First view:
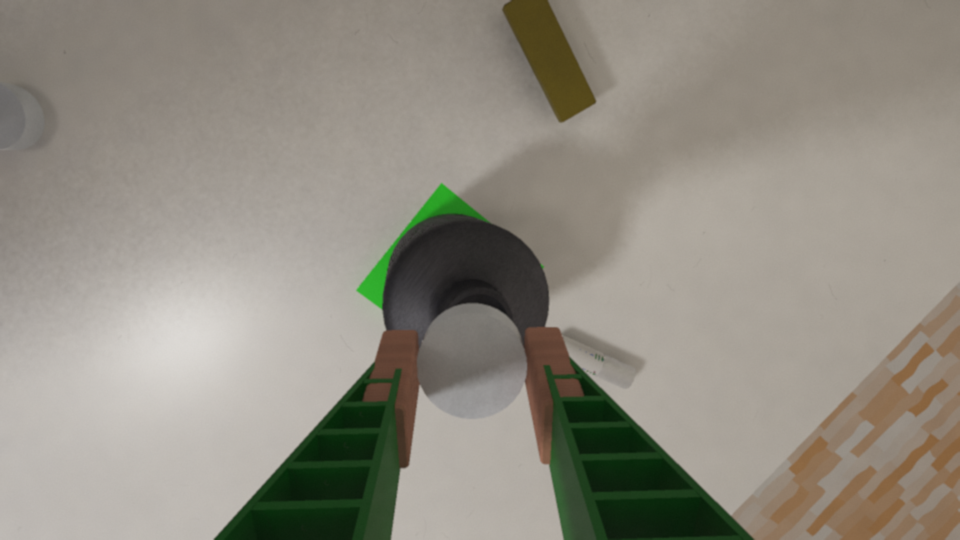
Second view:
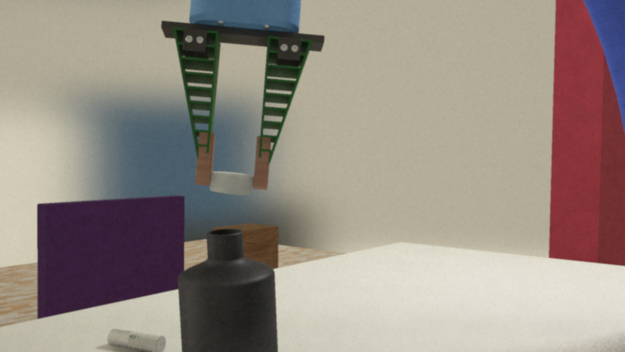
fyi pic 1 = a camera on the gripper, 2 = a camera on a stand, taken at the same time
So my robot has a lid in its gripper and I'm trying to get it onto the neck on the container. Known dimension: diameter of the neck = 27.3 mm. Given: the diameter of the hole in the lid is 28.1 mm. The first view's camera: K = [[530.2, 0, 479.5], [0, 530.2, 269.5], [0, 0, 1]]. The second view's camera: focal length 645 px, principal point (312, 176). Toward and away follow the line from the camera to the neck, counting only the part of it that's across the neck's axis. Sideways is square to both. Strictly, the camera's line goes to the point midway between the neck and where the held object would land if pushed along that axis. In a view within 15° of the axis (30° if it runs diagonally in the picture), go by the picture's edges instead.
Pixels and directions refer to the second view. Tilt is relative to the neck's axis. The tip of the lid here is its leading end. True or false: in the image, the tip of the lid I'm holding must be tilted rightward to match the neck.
True

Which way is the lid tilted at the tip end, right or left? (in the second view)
Left

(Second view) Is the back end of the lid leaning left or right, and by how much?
Right, 8.8°

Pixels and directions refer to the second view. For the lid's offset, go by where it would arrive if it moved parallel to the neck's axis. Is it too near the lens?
No

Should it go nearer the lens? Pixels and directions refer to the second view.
Yes

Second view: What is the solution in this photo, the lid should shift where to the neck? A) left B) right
A

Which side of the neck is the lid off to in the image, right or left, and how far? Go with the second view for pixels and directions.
Right, 6.4 mm

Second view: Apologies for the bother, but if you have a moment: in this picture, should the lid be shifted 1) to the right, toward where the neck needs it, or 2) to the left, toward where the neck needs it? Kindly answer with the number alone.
2
